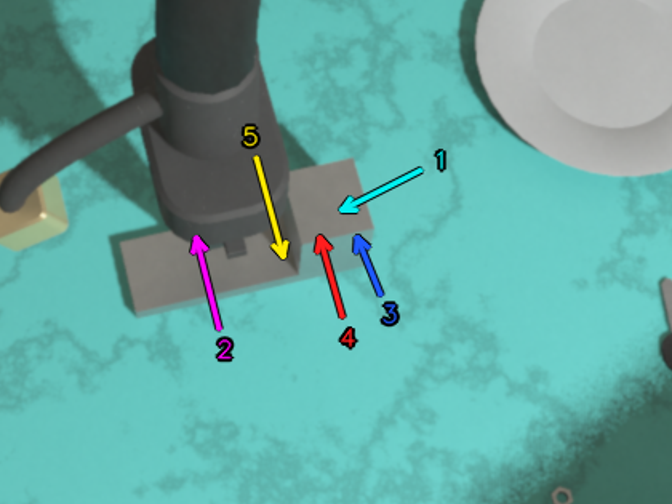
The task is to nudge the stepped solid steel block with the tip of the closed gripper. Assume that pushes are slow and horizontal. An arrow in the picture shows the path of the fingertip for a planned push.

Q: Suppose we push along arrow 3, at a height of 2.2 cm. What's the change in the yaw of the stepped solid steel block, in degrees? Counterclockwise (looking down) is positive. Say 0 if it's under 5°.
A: 14
